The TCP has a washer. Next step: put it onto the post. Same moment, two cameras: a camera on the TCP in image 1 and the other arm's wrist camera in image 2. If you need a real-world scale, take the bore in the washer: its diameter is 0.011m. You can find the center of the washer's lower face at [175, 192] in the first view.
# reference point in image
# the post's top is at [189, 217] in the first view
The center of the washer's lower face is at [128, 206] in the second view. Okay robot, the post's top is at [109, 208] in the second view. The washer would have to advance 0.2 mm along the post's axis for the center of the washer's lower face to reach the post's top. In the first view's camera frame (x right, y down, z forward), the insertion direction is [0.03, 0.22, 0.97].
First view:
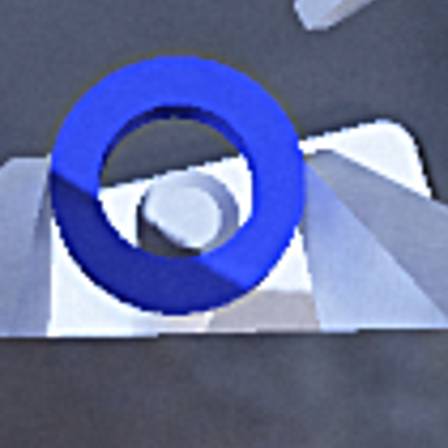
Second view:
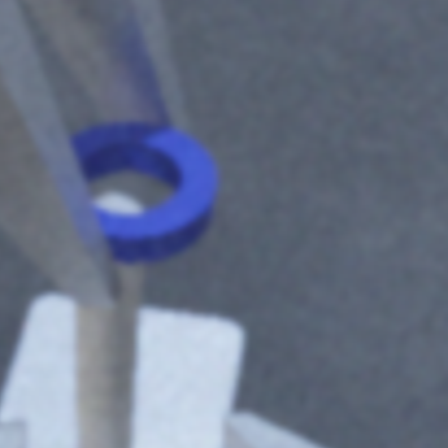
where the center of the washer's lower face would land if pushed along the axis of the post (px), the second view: [128, 207]
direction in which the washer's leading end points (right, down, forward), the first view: [0.03, 0.22, 0.97]

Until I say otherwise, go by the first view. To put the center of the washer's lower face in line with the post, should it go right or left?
right

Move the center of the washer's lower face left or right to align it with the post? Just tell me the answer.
right

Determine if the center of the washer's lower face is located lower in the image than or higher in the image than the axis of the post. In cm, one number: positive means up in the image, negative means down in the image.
0.2

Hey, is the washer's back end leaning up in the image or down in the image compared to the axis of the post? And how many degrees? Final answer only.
0°
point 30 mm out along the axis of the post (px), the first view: [209, 116]
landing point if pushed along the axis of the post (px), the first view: [175, 192]

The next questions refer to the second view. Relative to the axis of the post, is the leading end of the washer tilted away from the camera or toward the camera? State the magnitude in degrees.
0°
